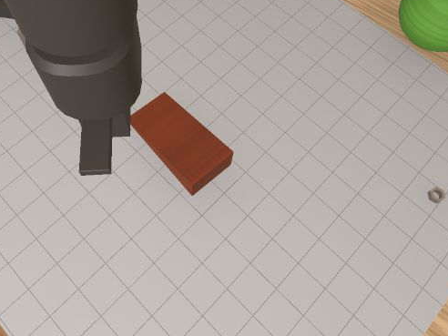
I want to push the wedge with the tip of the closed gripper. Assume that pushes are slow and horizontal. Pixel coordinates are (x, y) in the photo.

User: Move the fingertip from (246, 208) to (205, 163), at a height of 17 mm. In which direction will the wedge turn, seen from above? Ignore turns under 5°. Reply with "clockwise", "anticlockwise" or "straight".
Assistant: straight
